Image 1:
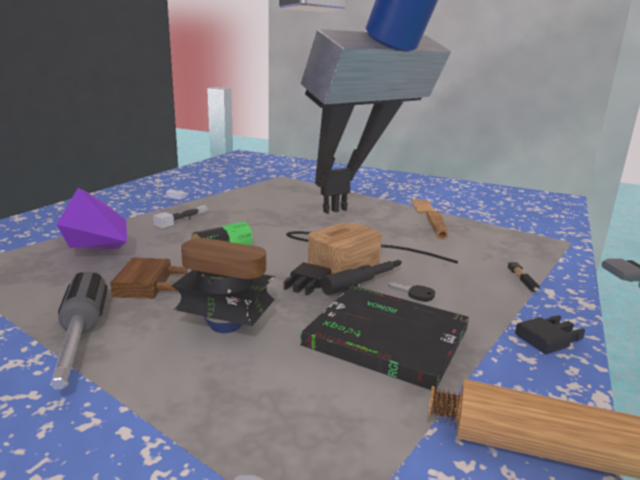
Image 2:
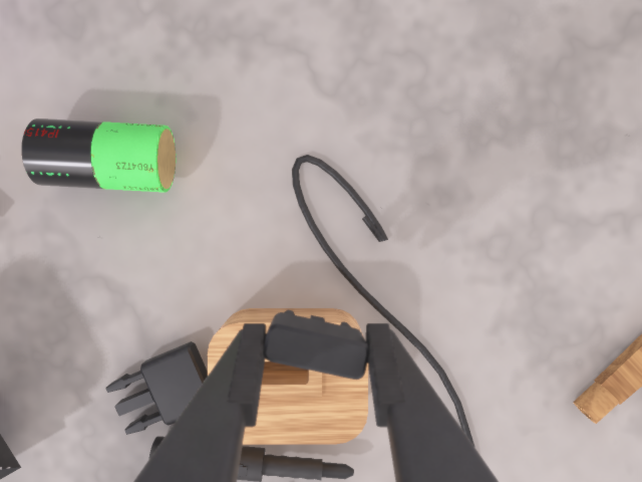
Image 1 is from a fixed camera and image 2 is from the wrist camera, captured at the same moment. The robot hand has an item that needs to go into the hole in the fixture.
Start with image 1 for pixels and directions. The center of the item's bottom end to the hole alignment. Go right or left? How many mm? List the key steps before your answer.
Tip at (335, 211), hole at (337, 232)
Gap along the axis ≈ 10.9 mm
Pushed straight in, it lands at (334, 222)
Its miss has a component of 3.7 px left
Scale that way ≈ 1.1 px/mm
Offset = 3.7 / 1.1 = 3.4 mm
So: right, 3.4 mm

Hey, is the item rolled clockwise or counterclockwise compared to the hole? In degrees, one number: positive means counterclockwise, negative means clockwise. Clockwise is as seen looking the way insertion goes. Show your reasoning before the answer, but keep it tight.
Across its tip, its midline runs from (325, 213) to (345, 210)
Matched to the hole, that would run from (326, 213) to (343, 209)
So it's rolled about 12° clockwise
So: -12

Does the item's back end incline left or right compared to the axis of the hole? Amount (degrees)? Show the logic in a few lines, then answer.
Tip at (335, 211)
30 mm back along its center line: (335, 179)
If it were straight, that would be at (336, 179)
The difference has a component of 0.9 px left
At about 1.11 px/mm, that's 0.9 / 1.11 = 0.8 mm
Its back end leans asin(0.8 / 30) = 2° that way, so its tip points right
So: left, 2 degrees

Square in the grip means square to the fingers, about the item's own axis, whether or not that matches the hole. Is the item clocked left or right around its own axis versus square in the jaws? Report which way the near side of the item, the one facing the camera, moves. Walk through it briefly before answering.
Across its tip, its midline runs from (325, 213) to (345, 210)
Square in the fingers, that would run from (326, 213) to (343, 209)
So it's rolled about 12° left
So: left

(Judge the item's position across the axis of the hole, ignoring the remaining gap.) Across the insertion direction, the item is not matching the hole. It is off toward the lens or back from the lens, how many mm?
Back from the lens, 24.7 mm.

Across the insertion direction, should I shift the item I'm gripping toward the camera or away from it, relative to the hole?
I should shift it toward the camera.

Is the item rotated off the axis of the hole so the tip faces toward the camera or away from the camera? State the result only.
toward

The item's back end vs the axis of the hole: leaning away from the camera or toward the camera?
away

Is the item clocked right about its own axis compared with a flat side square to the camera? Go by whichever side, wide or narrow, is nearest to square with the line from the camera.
yes
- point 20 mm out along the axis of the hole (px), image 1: (338, 210)
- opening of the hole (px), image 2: (274, 373)
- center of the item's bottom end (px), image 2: (315, 326)
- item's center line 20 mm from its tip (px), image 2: (315, 338)
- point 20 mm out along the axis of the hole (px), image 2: (269, 392)
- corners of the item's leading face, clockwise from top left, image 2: (286, 309), (348, 322), (343, 343), (282, 330)
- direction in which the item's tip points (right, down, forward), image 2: [-0.01, -0.01, 1.00]
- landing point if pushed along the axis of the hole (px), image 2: (315, 319)

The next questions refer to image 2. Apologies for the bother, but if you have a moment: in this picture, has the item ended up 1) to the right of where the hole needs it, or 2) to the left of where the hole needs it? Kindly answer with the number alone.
1

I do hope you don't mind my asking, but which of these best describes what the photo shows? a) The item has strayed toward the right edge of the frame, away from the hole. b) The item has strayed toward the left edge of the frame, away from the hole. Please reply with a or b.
a
